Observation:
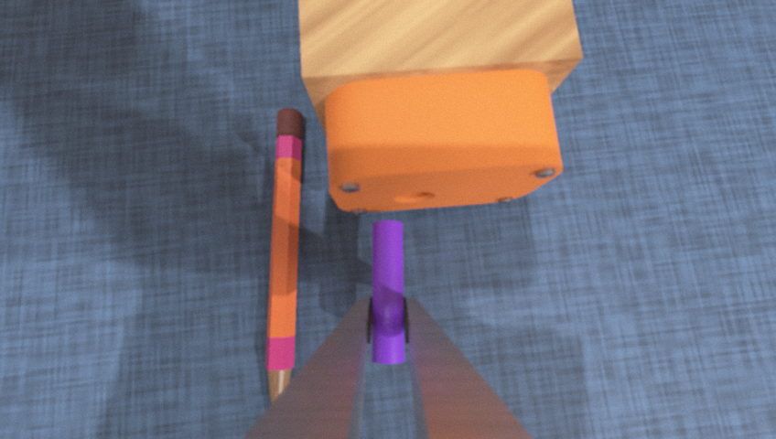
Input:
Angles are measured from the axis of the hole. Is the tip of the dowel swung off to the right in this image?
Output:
Yes.

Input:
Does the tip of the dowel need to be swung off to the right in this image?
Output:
No.

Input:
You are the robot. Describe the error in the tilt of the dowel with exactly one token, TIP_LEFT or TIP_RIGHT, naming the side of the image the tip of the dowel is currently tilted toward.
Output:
TIP_RIGHT

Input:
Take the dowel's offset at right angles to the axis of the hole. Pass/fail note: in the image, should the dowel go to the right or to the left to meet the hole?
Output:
To the right

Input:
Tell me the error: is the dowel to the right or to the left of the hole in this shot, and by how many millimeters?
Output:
To the left, 8.3 millimeters

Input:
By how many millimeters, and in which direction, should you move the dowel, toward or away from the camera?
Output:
10.0 mm toward the camera

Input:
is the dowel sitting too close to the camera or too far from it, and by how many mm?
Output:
too far from the camera, 10.0 mm

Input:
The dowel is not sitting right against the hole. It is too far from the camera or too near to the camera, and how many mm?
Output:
Too far from the camera, by 10.0 mm.
